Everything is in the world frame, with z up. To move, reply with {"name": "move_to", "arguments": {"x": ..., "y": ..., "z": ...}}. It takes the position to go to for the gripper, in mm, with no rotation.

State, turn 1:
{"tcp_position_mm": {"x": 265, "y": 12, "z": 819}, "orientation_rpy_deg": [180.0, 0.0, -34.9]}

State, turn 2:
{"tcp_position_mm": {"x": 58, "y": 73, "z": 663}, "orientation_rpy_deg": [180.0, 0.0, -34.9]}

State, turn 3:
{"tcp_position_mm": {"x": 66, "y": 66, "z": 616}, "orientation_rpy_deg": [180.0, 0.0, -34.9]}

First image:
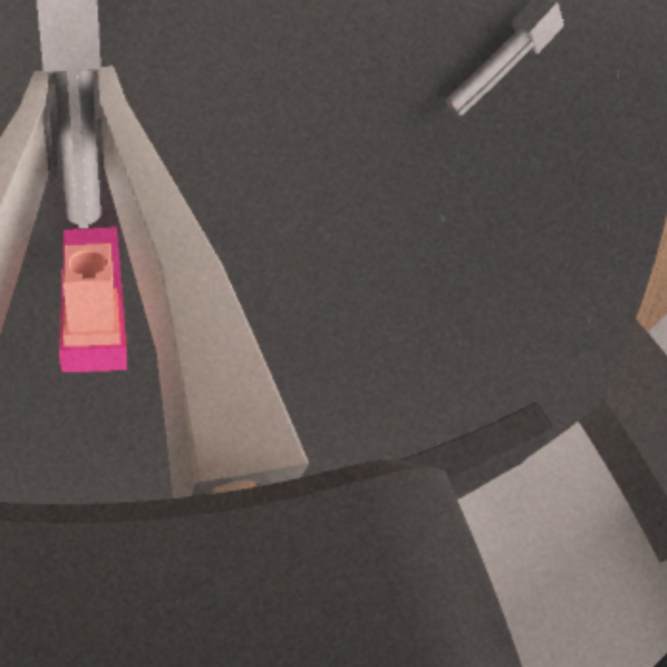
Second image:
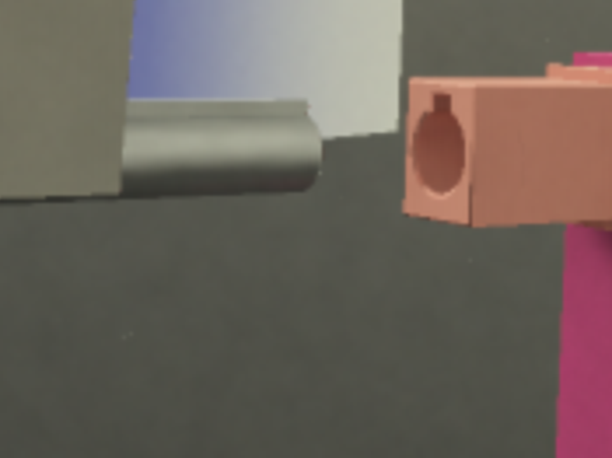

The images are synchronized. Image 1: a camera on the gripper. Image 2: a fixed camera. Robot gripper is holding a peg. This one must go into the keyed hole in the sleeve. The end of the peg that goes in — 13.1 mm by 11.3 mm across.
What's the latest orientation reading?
[180.0, 0.0, -34.9]
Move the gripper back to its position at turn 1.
{"name": "move_to", "arguments": {"x": 265, "y": 12, "z": 819}}
